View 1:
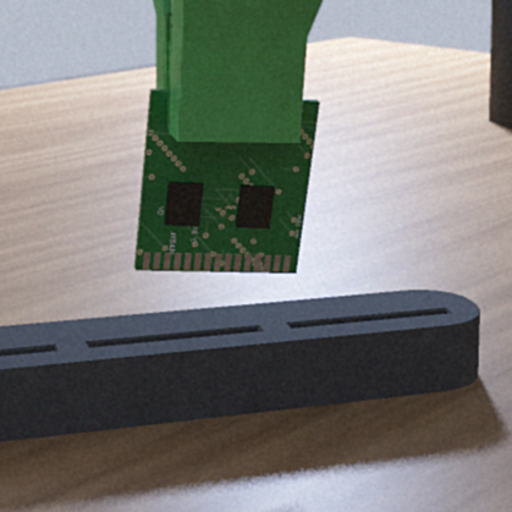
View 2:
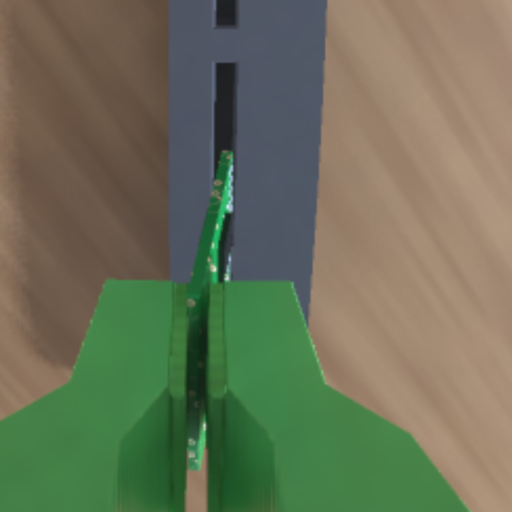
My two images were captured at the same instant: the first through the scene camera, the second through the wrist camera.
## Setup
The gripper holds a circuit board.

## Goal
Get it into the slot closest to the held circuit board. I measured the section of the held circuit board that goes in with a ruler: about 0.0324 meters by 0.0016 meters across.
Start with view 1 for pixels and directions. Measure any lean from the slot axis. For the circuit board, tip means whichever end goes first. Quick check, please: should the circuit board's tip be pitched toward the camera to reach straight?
Yes

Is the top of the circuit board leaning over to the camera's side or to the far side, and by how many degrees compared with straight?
To the camera's side, 6 degrees.

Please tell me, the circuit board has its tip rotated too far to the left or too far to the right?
Too far to the left.

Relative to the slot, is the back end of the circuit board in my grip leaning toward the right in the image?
Yes

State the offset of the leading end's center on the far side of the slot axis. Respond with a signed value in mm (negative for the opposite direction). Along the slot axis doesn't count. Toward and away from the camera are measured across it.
1.9

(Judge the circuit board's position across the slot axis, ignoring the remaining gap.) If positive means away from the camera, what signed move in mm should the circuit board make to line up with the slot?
-1.9 mm

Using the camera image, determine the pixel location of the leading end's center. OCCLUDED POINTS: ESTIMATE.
[216, 271]

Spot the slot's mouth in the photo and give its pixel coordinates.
[175, 336]

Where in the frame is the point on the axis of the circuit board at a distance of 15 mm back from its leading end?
[224, 199]

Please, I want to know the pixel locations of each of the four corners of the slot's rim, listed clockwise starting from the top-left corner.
[87, 341], [257, 325], [261, 330], [89, 347]

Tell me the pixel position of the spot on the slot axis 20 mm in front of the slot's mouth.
[171, 238]

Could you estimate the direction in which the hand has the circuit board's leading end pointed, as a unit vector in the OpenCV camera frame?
[-0.16, 0.90, 0.40]

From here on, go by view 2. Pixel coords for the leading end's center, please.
[225, 237]

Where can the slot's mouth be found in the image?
[223, 158]

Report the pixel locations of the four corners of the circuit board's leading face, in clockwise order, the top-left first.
[222, 150], [232, 151], [229, 313], [219, 312]

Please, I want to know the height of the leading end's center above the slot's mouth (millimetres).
12.6

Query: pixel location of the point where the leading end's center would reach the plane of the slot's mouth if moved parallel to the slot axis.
[224, 203]

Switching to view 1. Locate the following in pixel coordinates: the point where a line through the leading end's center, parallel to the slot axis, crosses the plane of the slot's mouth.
[218, 331]
